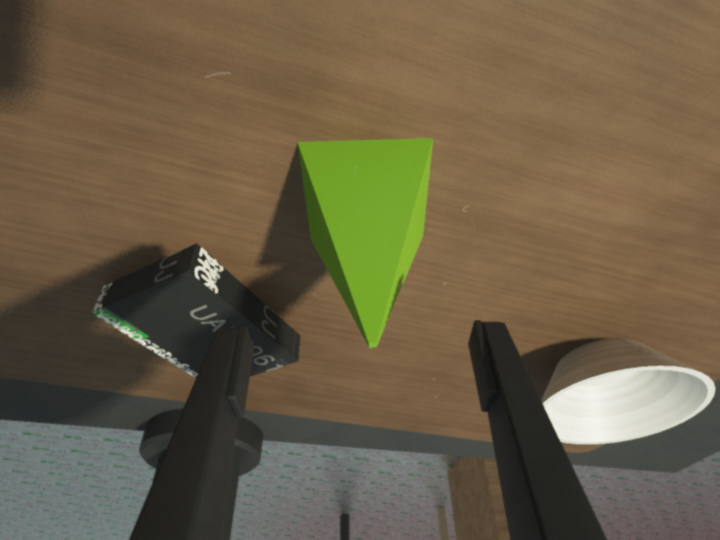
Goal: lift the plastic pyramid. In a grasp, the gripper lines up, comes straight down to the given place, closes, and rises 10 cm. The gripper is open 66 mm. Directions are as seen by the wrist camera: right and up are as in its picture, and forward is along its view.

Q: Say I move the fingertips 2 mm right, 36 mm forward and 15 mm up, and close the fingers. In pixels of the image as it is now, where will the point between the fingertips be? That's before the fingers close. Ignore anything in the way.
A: (366, 281)

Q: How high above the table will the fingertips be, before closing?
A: 43 mm

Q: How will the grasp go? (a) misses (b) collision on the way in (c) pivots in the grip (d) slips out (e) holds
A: e

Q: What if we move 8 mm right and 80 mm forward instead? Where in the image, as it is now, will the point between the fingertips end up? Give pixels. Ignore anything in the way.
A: (377, 311)

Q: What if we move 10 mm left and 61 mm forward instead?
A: (337, 315)

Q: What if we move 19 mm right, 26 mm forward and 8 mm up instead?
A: (413, 301)

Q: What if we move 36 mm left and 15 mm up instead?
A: (239, 284)

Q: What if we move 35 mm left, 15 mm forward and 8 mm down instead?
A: (255, 352)

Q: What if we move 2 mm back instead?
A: (360, 334)

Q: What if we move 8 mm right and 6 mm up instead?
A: (386, 314)

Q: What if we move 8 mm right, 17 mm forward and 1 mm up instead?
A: (385, 325)
